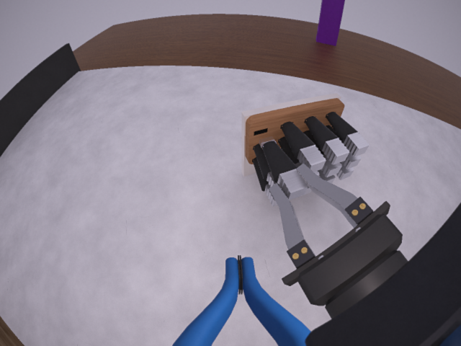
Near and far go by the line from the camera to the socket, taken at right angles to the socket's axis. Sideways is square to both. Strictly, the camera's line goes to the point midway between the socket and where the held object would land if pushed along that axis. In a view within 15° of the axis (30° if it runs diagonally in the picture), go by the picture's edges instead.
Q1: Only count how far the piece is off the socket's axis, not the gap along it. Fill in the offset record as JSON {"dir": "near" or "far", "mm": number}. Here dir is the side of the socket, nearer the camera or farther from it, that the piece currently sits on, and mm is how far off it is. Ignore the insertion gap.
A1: {"dir": "far", "mm": 4.2}
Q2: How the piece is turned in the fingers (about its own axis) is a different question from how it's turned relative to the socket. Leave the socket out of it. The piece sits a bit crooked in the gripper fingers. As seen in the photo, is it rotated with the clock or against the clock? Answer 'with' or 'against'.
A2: with
